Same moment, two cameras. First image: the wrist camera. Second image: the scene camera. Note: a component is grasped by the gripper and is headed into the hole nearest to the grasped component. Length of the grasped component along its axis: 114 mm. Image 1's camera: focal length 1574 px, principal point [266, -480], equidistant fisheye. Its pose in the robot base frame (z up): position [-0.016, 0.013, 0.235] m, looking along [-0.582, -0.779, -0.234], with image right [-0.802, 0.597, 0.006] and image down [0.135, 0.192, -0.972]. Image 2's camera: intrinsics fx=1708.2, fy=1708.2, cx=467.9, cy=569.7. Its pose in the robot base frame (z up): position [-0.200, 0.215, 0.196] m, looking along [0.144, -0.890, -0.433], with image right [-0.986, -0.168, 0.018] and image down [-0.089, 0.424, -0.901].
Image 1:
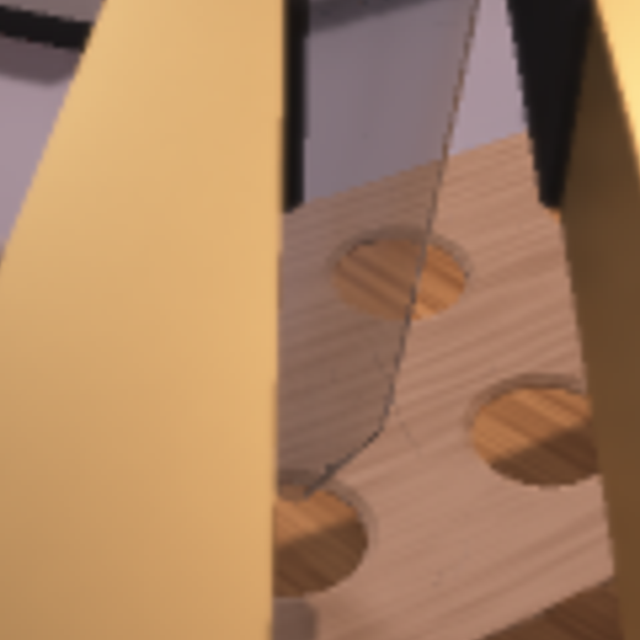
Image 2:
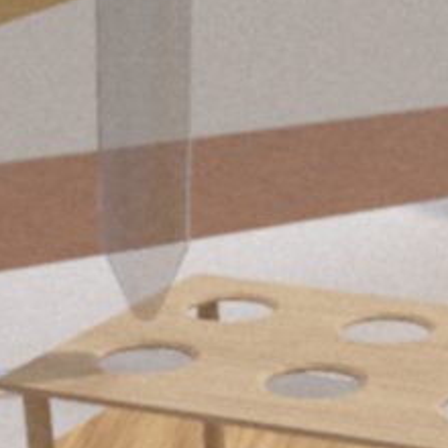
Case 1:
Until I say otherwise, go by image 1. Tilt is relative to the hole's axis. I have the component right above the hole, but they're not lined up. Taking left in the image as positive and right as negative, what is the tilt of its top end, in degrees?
-6°
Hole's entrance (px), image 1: [286, 533]
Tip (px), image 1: [293, 489]
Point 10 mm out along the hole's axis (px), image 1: [288, 477]
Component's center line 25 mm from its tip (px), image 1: [324, 331]
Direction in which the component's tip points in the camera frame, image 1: [-0.12, 0.96, 0.24]
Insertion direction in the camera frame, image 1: [-0.01, 0.97, 0.23]
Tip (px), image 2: [145, 317]
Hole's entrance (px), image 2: [145, 356]
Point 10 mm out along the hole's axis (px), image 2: [142, 305]
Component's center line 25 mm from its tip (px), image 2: [144, 187]
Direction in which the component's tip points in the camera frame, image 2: [-0.09, 0.86, 0.50]
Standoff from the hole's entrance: 7.8 mm
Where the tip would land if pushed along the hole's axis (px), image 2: [147, 356]
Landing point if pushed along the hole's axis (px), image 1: [292, 532]
